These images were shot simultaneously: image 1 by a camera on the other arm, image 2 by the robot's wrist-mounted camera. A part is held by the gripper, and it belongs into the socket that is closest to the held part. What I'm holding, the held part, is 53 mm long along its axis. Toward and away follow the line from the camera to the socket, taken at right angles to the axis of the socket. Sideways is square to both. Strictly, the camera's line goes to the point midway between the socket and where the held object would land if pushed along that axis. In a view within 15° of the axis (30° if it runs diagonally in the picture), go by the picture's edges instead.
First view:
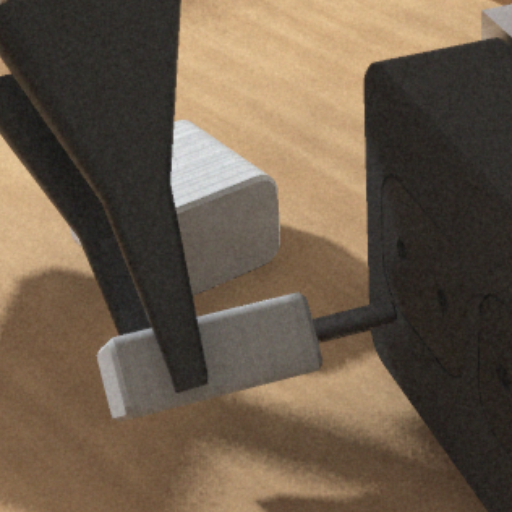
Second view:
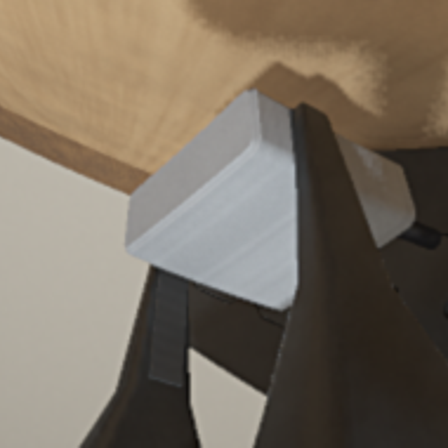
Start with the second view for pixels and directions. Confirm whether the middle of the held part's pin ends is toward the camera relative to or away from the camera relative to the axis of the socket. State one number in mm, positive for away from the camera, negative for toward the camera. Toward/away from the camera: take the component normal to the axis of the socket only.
1

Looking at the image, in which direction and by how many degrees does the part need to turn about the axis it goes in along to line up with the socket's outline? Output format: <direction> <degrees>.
clockwise 39

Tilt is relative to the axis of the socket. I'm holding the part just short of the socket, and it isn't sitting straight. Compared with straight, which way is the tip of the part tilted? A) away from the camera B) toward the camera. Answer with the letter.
A

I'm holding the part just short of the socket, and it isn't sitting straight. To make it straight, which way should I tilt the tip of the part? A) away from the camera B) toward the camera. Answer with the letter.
B

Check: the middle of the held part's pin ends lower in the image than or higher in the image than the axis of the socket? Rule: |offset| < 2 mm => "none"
higher

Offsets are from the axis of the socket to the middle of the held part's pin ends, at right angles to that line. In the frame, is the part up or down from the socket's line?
It's up from the line in the frame.

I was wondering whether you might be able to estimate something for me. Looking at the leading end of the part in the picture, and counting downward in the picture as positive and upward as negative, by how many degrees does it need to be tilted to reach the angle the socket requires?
-2°

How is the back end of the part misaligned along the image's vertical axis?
Tilted up

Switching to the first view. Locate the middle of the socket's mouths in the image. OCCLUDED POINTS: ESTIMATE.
(421, 275)

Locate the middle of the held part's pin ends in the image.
(381, 314)

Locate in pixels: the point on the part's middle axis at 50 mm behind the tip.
(125, 379)

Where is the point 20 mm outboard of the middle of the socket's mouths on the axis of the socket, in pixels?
(324, 300)

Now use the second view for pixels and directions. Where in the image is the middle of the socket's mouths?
(419, 302)

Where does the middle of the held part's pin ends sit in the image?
(399, 264)

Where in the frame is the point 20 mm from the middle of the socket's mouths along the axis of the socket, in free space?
(348, 283)

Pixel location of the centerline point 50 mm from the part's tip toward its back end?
(196, 181)

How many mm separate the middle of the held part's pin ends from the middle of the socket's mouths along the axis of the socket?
9 mm

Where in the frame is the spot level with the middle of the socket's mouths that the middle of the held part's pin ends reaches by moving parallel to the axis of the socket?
(427, 272)

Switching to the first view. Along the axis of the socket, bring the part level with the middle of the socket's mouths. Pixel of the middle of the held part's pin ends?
(422, 304)

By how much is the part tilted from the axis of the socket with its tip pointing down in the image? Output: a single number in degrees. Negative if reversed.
1
